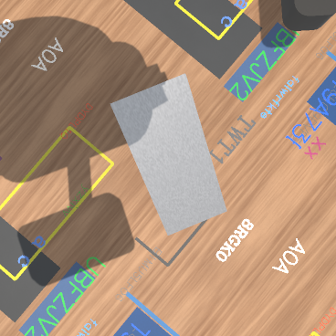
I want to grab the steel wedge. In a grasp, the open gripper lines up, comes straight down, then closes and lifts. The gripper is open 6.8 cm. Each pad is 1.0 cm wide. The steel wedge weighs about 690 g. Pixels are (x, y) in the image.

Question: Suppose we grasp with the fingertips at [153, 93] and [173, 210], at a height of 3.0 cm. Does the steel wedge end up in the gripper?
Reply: No.
